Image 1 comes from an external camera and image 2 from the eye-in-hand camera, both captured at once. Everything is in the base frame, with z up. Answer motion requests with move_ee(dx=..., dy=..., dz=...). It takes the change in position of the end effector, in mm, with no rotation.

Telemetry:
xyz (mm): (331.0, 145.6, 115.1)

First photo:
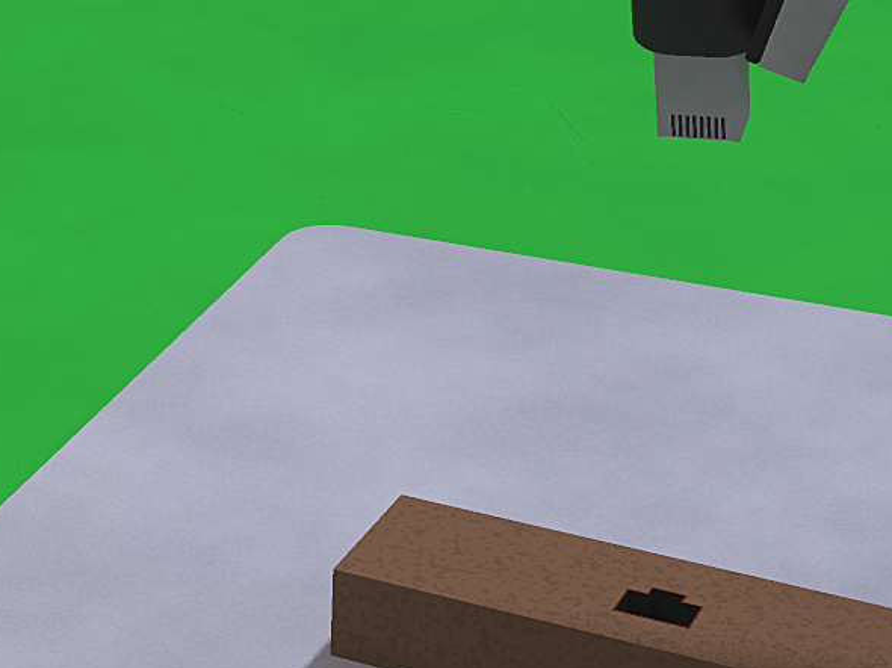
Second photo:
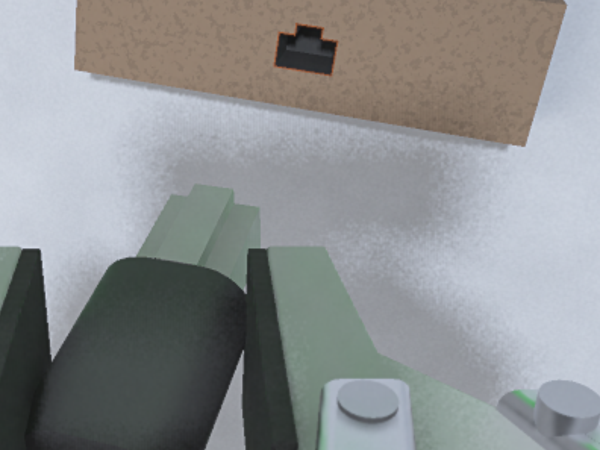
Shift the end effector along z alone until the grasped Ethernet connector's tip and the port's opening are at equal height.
move_ee(dx=0.0, dy=0.0, dz=-80.0)
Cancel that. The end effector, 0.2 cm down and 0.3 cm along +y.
move_ee(dx=0.0, dy=3.0, dz=-2.0)
